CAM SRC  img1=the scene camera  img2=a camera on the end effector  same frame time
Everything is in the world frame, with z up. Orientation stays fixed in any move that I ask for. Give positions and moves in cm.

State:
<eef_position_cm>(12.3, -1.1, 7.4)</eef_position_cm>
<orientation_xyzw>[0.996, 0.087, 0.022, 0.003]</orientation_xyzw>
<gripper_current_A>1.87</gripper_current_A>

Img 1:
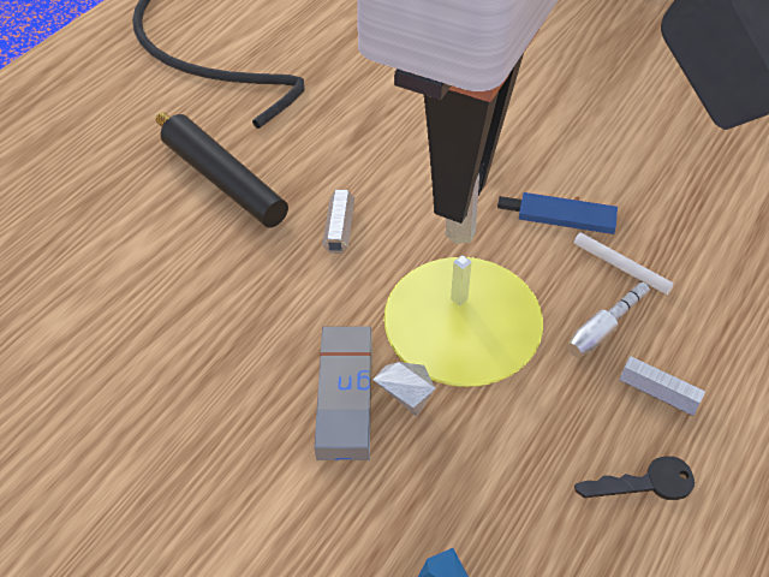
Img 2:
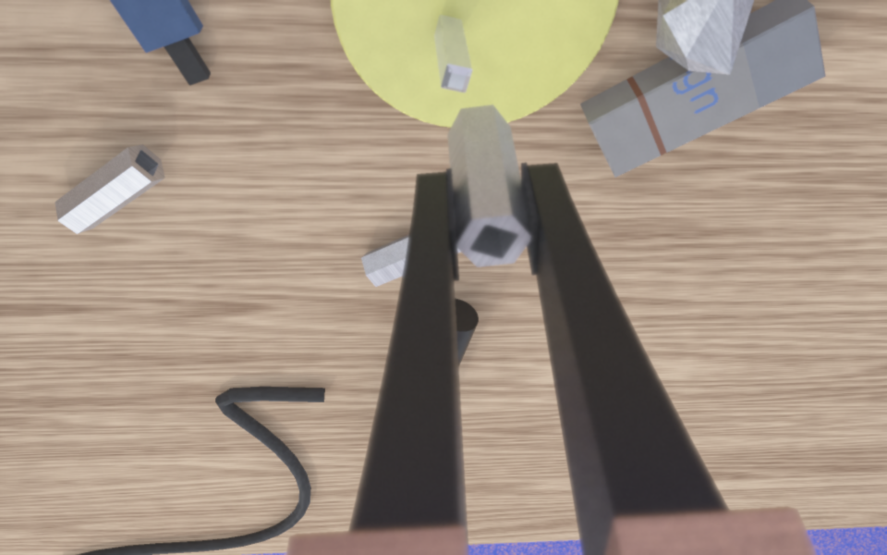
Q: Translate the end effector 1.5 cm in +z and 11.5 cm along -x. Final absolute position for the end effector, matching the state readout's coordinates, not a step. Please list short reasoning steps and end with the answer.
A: Now at (12.3, -1.1, 7.4)
Move by (-11.5, 0.0, 1.5)
x: 12.3 - 11.5 = 0.8
y: -1.1 + 0.0 = -1.1
z: 7.4 + 1.5 = 8.9
=> (0.8, -1.1, 8.9)

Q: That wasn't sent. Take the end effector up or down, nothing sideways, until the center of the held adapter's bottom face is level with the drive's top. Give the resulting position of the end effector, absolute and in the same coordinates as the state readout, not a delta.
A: (12.3, -1.1, 5.4)
